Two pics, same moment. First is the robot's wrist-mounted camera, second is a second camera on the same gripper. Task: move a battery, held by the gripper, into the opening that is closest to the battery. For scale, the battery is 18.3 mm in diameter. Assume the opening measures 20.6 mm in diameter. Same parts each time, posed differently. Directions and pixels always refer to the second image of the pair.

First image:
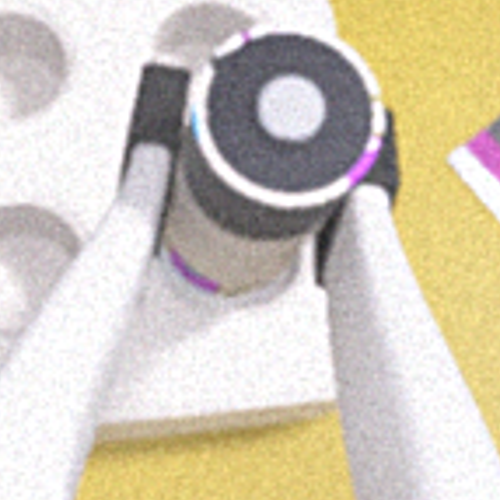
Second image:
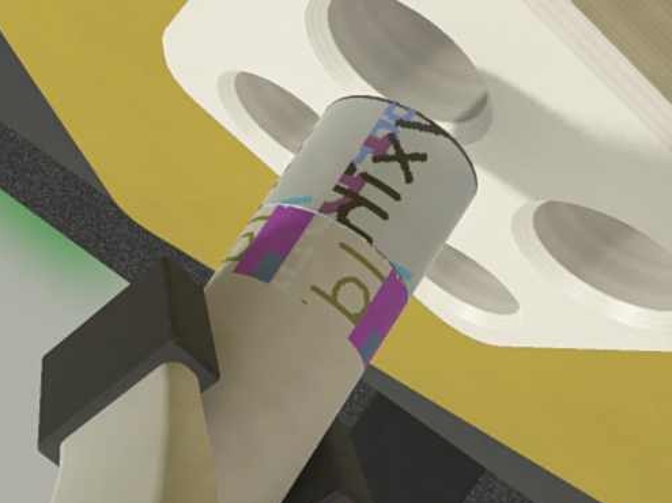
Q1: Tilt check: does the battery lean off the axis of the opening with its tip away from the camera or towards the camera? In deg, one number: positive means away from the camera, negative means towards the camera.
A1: 6

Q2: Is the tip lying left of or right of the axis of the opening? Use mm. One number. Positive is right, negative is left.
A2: 5.8

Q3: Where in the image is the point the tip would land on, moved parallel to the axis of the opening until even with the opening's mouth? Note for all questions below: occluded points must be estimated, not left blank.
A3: (445, 93)

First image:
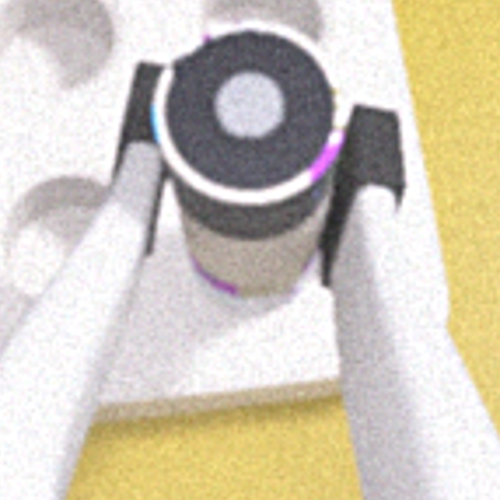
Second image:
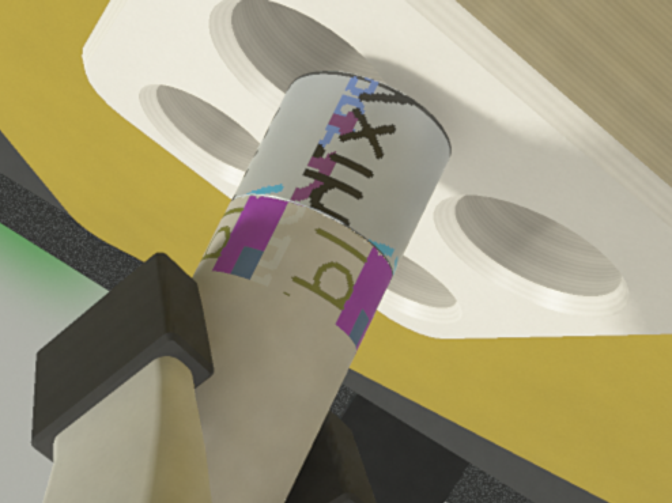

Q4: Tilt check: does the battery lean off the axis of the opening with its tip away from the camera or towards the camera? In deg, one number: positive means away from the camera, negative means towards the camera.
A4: 2

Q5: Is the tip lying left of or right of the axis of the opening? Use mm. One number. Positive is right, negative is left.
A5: 8.7

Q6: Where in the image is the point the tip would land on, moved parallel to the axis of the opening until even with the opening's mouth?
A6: (381, 103)

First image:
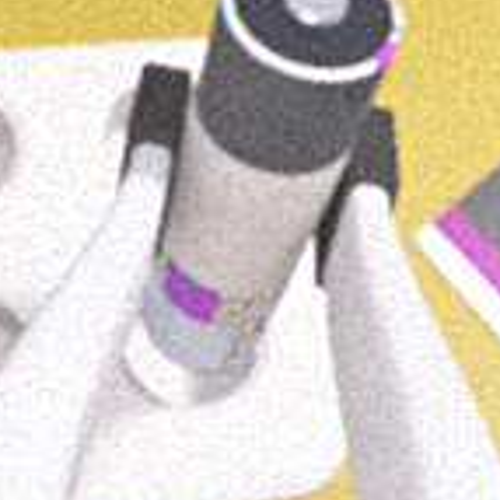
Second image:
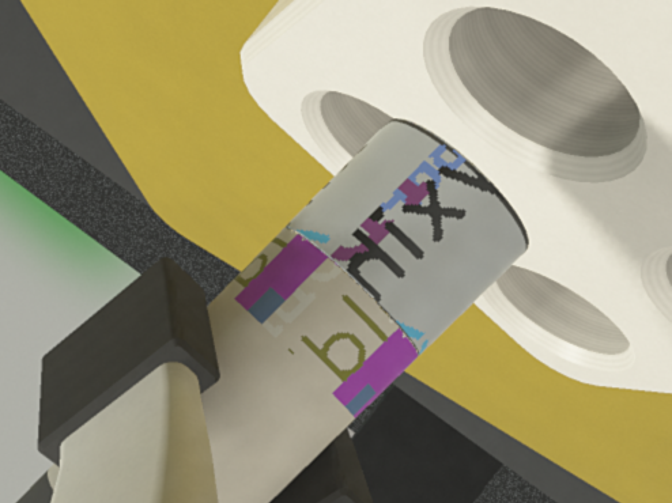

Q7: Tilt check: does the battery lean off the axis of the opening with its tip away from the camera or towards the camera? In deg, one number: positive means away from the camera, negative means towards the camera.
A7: -9

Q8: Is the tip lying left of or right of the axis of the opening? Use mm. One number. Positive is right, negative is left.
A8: -0.4

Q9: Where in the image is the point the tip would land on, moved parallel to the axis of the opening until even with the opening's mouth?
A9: (525, 96)

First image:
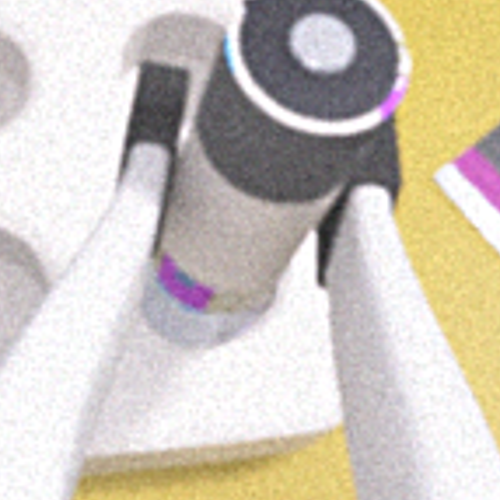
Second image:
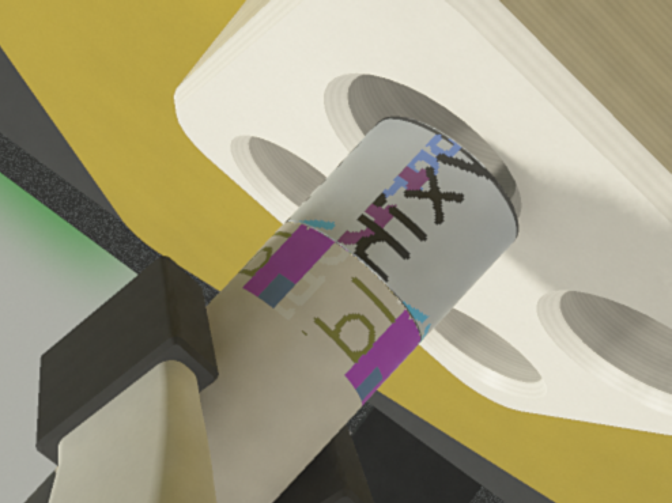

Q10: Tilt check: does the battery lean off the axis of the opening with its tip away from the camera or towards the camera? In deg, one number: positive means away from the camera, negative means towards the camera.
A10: -1

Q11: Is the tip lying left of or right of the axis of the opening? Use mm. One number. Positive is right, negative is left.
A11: 3.8

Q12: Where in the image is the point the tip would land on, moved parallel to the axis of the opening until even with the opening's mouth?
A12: (455, 169)

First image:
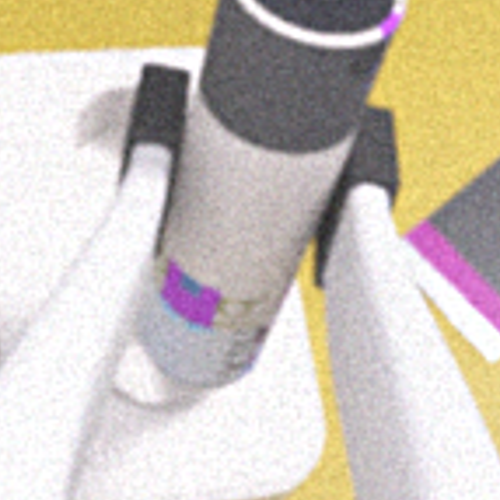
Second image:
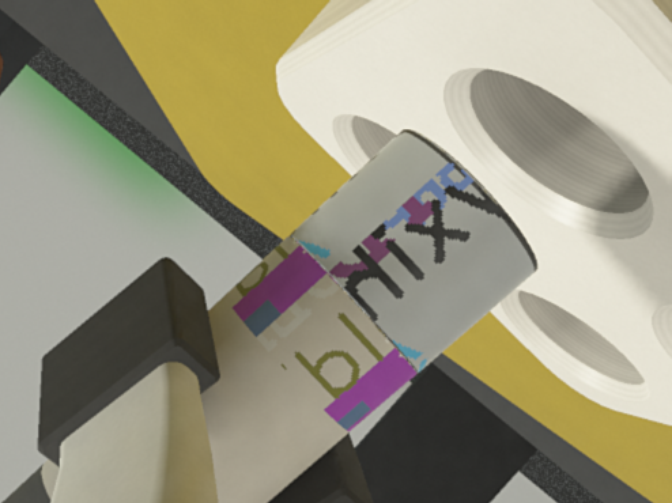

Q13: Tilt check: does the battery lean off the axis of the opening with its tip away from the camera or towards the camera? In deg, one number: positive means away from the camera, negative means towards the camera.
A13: -9

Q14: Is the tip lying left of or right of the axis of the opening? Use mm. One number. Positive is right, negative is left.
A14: -2.5

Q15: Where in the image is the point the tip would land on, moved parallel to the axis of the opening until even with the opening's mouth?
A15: (536, 124)
